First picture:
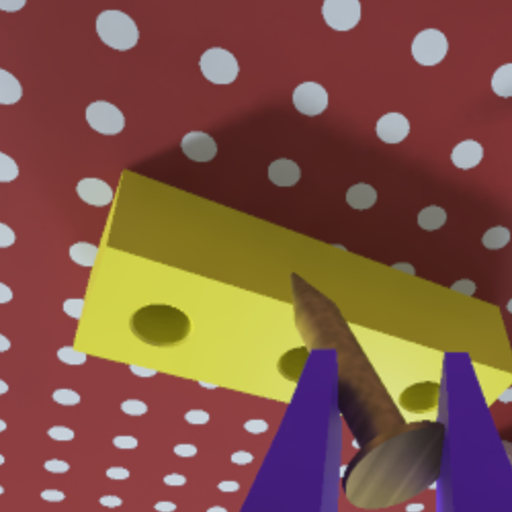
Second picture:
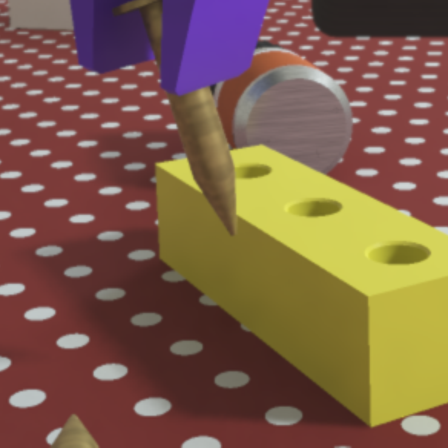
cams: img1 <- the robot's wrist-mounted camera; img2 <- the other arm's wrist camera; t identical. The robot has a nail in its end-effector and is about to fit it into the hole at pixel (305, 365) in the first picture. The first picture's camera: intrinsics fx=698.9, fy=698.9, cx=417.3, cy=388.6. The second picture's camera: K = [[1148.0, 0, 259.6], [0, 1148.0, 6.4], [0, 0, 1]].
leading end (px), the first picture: [293, 275]
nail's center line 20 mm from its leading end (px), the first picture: [351, 379]
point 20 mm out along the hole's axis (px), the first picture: [310, 473]
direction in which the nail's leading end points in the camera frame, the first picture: [-0.44, -0.69, 0.57]
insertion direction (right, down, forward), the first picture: [-0.13, -0.77, 0.63]
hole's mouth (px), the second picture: [313, 207]
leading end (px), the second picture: [234, 234]
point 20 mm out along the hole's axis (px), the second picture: [309, 75]
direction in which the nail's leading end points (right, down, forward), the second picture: [0.31, 0.95, -0.01]
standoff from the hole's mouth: 2.3 mm
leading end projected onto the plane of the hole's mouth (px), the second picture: [234, 251]
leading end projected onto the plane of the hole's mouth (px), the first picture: [292, 263]

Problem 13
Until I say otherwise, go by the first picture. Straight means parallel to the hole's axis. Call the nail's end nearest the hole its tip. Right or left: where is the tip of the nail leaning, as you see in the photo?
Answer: left

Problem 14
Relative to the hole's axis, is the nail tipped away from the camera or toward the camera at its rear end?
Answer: toward

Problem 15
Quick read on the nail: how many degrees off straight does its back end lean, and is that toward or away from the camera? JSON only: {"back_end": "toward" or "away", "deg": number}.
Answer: {"back_end": "toward", "deg": 3}

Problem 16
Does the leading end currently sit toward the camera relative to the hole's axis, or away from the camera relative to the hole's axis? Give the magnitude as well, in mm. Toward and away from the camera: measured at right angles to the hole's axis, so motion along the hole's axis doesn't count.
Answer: 20.5 mm toward

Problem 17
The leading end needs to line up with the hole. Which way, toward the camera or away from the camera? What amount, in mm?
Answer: 20.5 mm away
